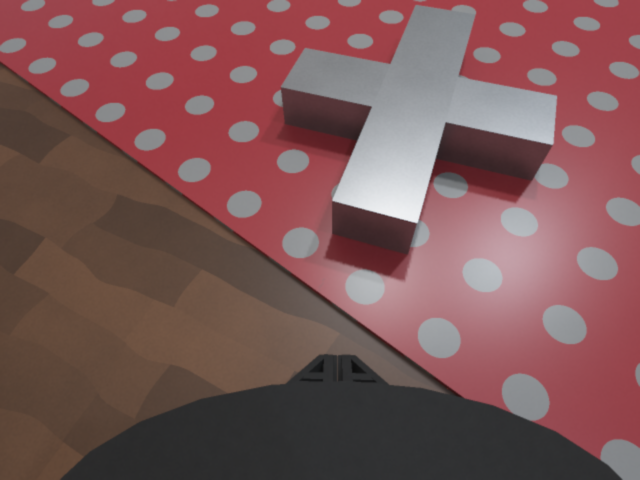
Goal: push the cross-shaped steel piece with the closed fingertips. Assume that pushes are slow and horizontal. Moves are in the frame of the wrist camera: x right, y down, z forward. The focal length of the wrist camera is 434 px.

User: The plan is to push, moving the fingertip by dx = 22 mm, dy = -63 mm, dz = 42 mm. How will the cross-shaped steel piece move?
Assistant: It slides along with almost no turn.

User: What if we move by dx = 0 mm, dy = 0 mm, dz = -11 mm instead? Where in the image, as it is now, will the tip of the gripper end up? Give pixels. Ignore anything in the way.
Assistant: (340, 382)

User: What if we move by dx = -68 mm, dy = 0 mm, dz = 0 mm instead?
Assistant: (68, 368)
